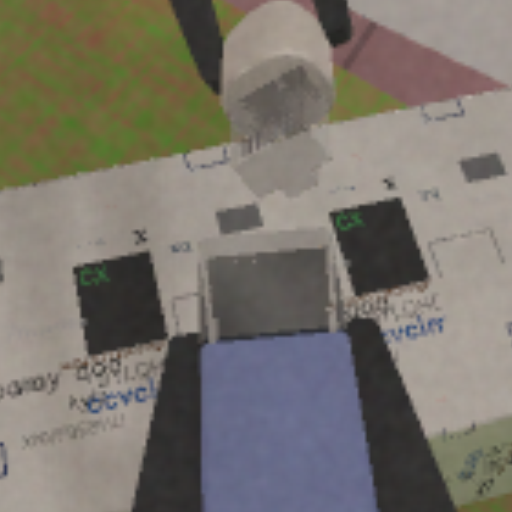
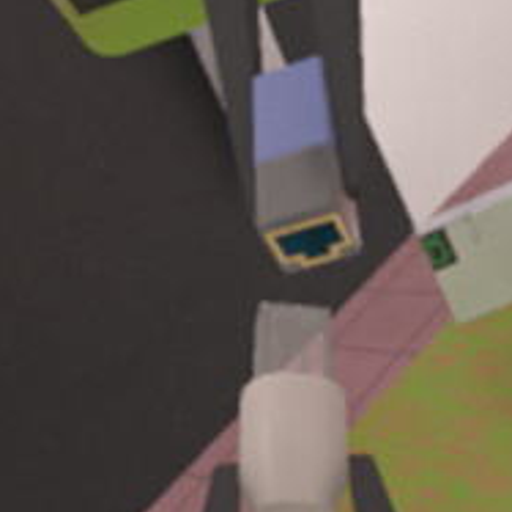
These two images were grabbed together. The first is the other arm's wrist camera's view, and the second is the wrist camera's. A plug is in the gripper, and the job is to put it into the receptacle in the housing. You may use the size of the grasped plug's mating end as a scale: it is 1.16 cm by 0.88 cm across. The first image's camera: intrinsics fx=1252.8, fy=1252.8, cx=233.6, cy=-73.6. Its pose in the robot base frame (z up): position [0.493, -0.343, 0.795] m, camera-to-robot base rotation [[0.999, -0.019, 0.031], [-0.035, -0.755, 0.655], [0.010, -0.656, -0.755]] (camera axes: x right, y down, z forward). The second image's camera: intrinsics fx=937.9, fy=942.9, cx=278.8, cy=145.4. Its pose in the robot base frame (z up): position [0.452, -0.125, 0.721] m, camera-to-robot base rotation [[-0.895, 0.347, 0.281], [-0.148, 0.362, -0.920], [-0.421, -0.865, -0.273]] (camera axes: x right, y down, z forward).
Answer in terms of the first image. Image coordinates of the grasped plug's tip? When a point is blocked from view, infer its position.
x=281, y=163
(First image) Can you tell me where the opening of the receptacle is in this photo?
x=269, y=282
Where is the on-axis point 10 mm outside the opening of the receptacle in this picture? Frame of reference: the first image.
x=264, y=228
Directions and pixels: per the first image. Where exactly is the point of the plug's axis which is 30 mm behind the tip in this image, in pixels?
x=276, y=44
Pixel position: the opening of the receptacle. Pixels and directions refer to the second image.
x=309, y=239
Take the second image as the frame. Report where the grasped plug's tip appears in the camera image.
x=292, y=316
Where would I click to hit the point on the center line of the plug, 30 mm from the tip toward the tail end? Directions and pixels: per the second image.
x=293, y=488
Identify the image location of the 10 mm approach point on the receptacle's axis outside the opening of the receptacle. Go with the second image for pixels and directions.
x=312, y=282
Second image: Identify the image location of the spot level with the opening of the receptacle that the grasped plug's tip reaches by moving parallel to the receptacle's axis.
x=287, y=232
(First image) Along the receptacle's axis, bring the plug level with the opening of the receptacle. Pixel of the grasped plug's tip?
x=292, y=258
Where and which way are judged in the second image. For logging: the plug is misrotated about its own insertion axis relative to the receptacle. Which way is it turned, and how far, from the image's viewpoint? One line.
clockwise 30 degrees
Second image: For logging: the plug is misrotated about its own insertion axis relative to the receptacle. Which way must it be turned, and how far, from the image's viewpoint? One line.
counterclockwise 30 degrees
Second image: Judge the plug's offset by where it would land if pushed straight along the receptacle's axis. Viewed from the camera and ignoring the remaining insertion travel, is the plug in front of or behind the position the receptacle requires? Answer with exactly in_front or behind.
in_front
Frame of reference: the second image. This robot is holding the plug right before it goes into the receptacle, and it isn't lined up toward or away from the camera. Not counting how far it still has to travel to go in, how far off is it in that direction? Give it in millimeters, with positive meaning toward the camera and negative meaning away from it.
+2.1 mm
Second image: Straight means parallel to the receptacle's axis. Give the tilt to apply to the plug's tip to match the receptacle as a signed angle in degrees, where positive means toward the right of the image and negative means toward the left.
-2°
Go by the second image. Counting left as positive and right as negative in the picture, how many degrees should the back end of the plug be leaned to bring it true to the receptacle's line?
-2°
